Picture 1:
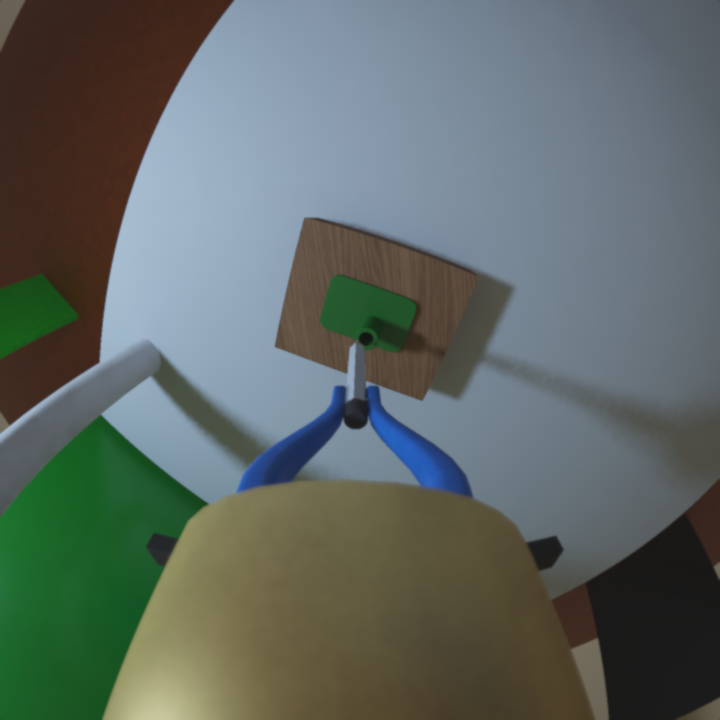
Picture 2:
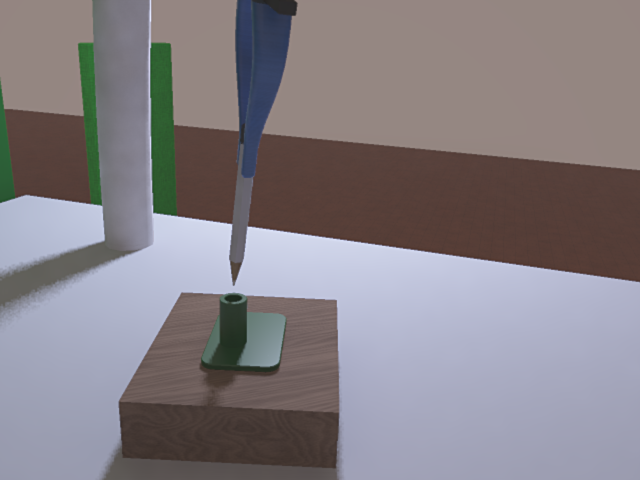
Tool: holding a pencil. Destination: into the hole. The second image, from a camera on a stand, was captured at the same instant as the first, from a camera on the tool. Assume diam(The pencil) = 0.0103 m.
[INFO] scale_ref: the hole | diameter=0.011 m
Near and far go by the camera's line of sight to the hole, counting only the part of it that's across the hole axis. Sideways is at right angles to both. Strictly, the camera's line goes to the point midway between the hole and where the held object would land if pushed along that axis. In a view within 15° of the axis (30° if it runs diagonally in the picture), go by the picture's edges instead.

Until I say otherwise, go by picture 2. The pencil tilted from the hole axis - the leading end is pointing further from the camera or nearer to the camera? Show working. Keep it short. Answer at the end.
Leading end at (233, 285)
50 mm back along its center line: (241, 216)
If it were straight, that would be at (233, 211)
The difference has a component of 4.0 px nearer to the camera
At about 0.47 px/mm, that's 4.0 / 0.47 = 8.5 mm
Its rear end leans asin(8.5 / 50) = 10° that way, so its leading end points further from the camera
Final answer: further
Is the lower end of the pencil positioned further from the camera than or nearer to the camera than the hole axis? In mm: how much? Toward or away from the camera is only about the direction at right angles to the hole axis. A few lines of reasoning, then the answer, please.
Picture 2: leading end at (233, 285), hole at (233, 298)
Picture 1: leading end at (357, 340), hole at (366, 339)
Let g be the gap along the axis, d the offset away from picture 2's camera, and s the offset to the right in picture 2
s ≈ 0.2 mm
In picture 2 it looks 8.0 mm out along the axis: 0.91 g + 0.42 d = 8.0
In picture 1 it looks -5.3 mm across the axis (right is positive): -0.97 d - 0.25 s = -5.3
Solving: g = 6.3 mm, d = 5.4 mm
Final answer: further, 5.4 mm
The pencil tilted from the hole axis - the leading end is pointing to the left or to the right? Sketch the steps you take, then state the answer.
Leading end at (233, 285)
50 mm back along its center line: (241, 216)
If it were straight, that would be at (233, 211)
The difference has a component of 7.5 px to the right
At about 1.65 px/mm, that's 7.5 / 1.65 = 4.5 mm
Its rear end leans asin(4.5 / 50) = 5° that way, so its leading end points to the left
Final answer: left
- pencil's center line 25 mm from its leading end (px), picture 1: (357, 352)
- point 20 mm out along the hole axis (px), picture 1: (361, 349)
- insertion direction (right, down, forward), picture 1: [0.18, -0.41, 0.89]
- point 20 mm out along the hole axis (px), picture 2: (233, 269)
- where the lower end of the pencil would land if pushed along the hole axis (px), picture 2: (233, 294)
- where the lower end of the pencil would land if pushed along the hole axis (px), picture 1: (359, 337)
